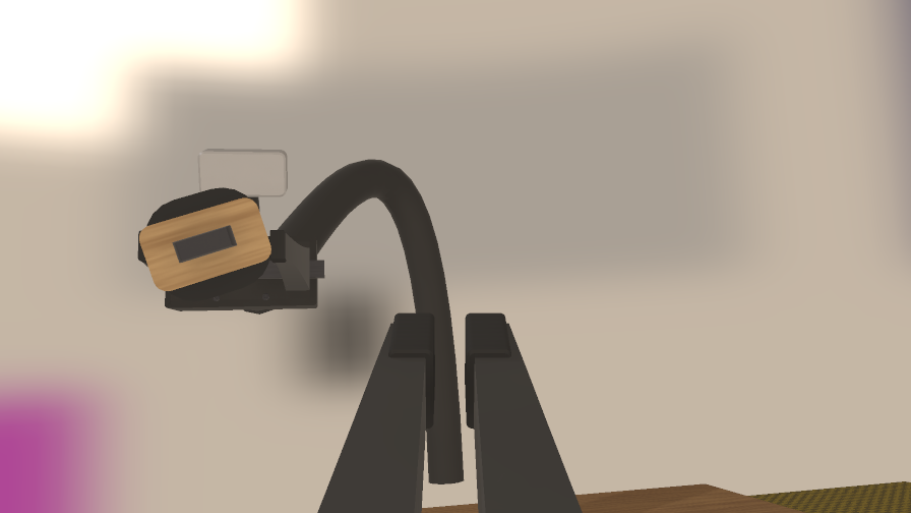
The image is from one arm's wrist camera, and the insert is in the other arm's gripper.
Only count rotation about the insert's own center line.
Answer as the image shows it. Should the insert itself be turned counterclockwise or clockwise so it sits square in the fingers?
clockwise

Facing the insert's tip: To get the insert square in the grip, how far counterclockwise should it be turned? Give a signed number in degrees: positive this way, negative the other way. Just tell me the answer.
-17.5
